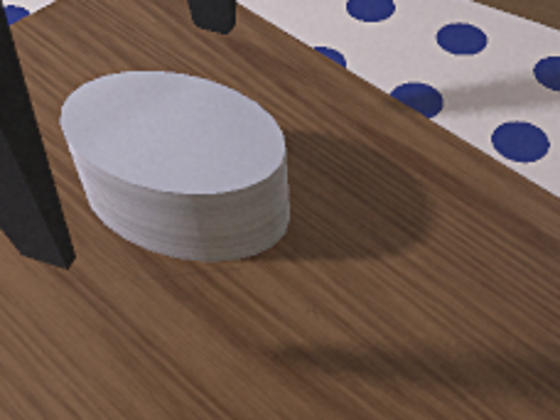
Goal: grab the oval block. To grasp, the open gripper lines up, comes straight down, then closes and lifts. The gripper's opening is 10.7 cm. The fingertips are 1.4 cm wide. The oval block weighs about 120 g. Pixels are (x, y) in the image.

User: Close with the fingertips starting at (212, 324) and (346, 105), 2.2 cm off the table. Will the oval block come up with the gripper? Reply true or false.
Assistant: false
